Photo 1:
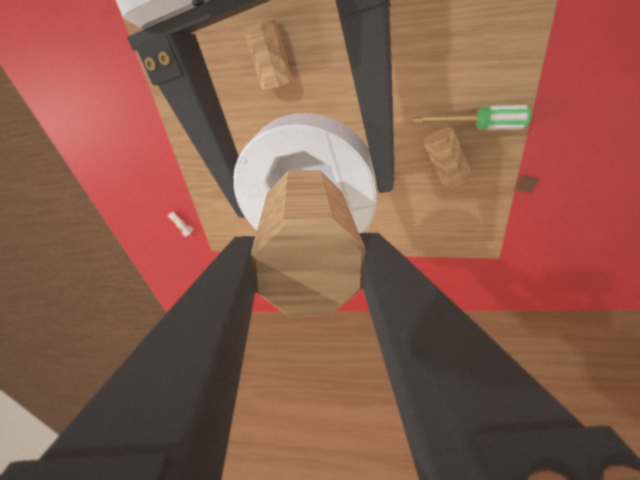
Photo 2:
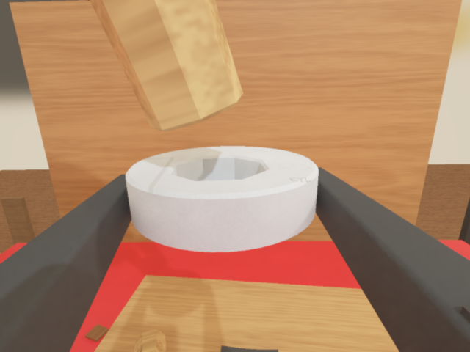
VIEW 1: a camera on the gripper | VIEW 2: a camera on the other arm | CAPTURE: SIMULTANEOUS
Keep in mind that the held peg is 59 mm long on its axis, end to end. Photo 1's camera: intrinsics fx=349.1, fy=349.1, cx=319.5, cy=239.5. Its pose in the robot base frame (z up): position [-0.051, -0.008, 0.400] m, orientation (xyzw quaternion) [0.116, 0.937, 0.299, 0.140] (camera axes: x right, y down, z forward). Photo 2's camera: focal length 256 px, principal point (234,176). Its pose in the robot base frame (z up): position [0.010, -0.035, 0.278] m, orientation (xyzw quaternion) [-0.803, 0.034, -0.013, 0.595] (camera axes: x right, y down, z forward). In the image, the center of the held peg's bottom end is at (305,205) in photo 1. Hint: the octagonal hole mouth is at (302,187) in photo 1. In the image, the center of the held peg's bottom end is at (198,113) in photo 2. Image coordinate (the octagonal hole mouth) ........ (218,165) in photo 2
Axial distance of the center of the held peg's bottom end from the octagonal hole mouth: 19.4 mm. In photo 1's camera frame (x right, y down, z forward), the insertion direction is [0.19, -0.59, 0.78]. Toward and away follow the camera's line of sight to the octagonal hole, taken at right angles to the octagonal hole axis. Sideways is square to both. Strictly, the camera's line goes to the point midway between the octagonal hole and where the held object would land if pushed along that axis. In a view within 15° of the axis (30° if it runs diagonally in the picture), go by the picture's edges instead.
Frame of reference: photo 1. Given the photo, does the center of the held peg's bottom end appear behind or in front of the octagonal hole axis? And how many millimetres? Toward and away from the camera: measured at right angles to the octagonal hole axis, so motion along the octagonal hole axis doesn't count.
In front, 4.4 mm
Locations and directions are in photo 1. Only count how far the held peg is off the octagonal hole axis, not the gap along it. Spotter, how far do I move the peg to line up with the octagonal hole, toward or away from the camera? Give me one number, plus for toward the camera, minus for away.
-4.4 mm
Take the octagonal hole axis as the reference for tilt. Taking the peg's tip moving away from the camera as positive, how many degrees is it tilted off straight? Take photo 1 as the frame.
17.6°
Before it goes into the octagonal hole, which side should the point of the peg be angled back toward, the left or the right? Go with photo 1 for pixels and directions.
It should be angled back toward the right.
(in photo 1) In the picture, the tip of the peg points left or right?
left
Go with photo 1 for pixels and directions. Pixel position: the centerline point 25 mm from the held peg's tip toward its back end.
(306,227)
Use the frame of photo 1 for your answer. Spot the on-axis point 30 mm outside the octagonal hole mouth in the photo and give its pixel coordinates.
(285,221)
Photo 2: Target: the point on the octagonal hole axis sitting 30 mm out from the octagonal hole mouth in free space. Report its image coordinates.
(215,81)
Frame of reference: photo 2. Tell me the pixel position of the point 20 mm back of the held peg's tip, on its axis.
(175,53)
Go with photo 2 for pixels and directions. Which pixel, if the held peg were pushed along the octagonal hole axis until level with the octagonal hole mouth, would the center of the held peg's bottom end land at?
(201,166)
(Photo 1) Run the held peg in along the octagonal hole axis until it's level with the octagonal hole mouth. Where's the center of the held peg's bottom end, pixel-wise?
(314,184)
